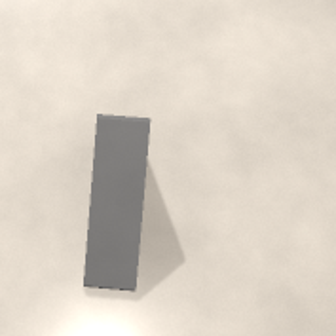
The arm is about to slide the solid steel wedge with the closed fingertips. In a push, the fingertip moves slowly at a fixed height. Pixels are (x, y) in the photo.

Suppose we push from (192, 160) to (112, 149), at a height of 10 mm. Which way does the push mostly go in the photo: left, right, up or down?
left

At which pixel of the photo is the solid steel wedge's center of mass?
(117, 187)

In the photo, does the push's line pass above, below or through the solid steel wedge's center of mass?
Above it

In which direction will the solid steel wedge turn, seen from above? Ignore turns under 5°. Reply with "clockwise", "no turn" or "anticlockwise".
anticlockwise
